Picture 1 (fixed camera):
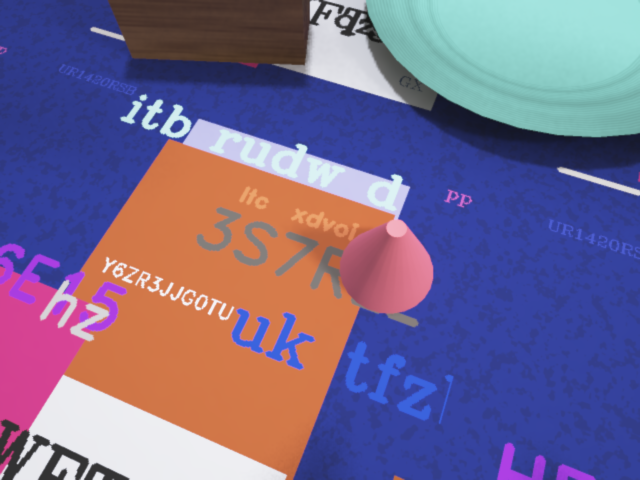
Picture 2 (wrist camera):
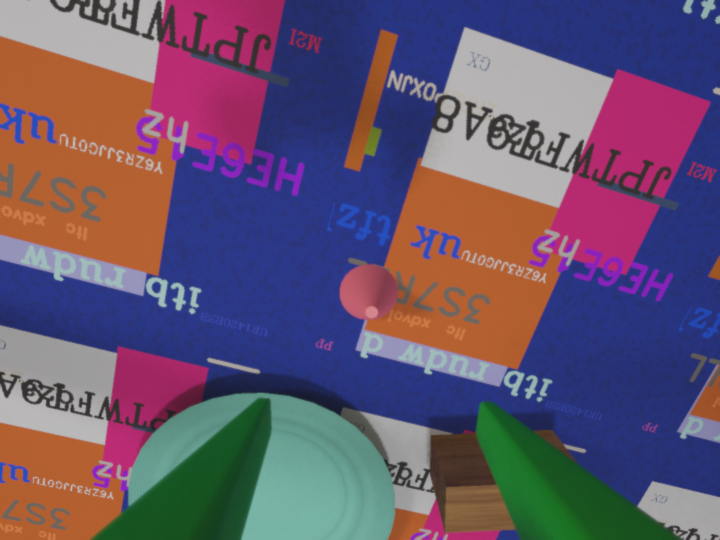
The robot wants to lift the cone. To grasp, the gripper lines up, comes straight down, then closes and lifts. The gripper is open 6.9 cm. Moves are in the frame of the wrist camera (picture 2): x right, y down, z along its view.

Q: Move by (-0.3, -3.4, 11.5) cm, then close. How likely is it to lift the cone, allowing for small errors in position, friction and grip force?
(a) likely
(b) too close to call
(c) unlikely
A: c

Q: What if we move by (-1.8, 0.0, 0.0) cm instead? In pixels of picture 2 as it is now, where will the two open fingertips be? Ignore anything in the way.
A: (218, 414) and (425, 418)

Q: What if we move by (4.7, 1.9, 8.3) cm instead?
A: (392, 389) and (514, 391)
